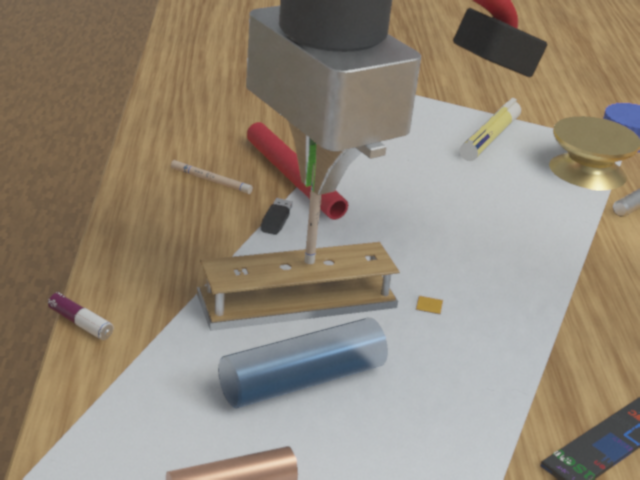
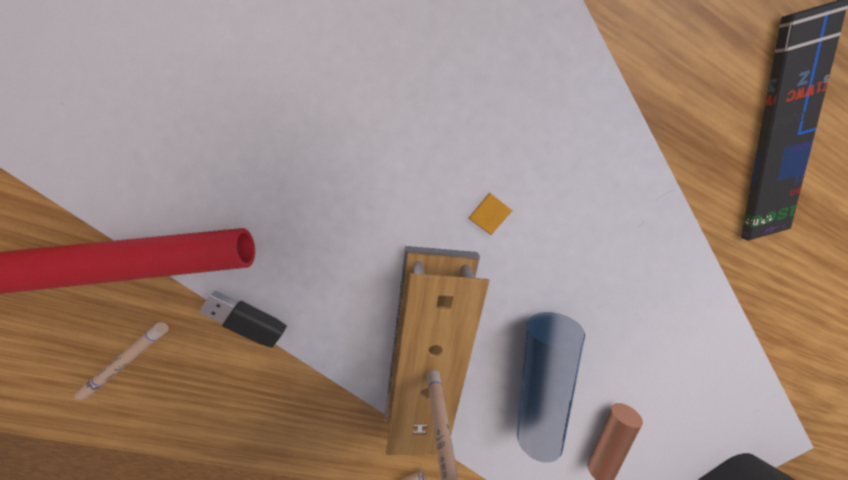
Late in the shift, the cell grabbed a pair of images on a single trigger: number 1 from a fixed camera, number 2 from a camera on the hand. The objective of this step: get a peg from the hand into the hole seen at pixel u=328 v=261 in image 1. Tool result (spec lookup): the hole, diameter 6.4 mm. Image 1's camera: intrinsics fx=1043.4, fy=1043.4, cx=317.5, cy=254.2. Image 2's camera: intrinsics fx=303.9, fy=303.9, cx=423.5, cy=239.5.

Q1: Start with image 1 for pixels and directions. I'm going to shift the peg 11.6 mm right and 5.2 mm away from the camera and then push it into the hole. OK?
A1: Yes. It's already straight, so go ahead.
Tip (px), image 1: (309, 261)
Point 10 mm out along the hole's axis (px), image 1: (330, 247)
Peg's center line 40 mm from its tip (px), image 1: (315, 203)
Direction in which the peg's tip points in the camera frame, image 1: [-0.08, 0.84, 0.54]
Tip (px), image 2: (433, 375)
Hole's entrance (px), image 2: (435, 351)
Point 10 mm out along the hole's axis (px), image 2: (438, 367)
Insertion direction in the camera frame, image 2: [-0.10, -0.39, 0.92]
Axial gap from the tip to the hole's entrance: 2.4 mm
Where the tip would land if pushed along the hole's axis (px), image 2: (432, 371)
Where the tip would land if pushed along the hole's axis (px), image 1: (309, 264)
